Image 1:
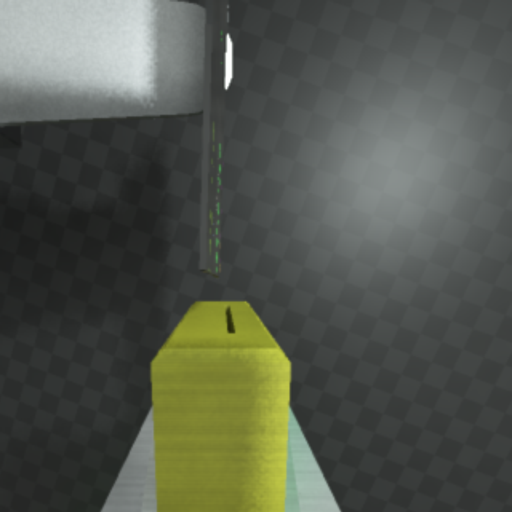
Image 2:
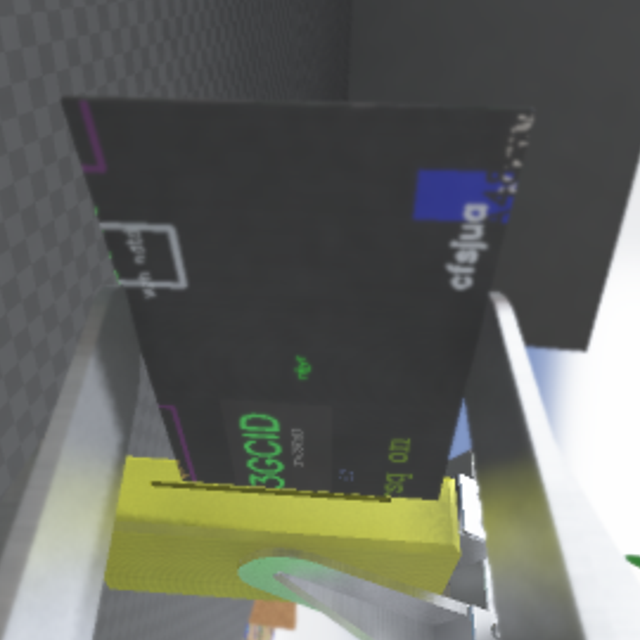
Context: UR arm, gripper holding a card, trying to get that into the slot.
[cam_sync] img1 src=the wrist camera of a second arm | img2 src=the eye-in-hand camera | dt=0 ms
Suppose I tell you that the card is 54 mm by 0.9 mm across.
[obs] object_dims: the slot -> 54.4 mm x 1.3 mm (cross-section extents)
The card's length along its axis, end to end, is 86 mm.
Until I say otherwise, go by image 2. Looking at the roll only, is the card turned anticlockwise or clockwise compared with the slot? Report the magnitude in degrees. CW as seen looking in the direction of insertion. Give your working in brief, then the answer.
Across its leading end, its midline runs from [189, 480] to [431, 498]
Matched to the slot, that would run from [188, 484] to [431, 495]
So it's rolled about 2° clockwise
Answer: Clockwise, 2 degrees

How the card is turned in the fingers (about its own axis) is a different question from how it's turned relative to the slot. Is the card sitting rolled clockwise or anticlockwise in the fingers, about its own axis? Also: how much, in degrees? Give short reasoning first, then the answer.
Across its leading end, its midline runs from [189, 480] to [431, 498]
Square in the fingers, that would run from [187, 490] to [430, 488]
So it's rolled about 5° clockwise
Answer: Clockwise, 5 degrees

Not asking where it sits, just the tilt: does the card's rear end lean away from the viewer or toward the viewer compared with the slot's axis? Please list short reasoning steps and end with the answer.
Leading end at [308, 489]
50 mm back along its center line: [300, 323]
If it were straight, that would be at [314, 332]
The difference has a component of 9.4 px away from the viewer
At about 4.89 px/mm, that's 9.4 / 4.89 = 1.9 mm
Its rear end leans asin(1.9 / 50) = 2° that way, so its leading end points toward the viewer
Answer: Away

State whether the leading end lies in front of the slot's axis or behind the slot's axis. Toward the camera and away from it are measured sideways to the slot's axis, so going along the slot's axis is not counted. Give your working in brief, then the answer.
Image 2: leading end at [308, 489], slot at [269, 491]
Image 1: leading end at [212, 275], slot at [228, 315]
Let g be the gap along the axis, d the offset away from image 2's camera, and s the offset to the right in image 2
s ≈ 8.5 mm
In image 2 it looks -0.1 mm out along the axis: 0.47 g + 0.88 d - 0.05 s = -0.1
In image 1 it looks 7.9 mm out along the axis: 0.99 g + 0.01 d - 0.11 s = 7.9
Solving: g = 9.0 mm, d = -4.4 mm
Answer: In front
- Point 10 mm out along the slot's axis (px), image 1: [229, 269]
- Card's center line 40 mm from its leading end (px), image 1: [219, 47]
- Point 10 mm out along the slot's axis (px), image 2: [268, 469]
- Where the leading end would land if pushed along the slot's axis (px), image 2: [307, 508]
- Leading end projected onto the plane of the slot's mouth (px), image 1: [212, 320]
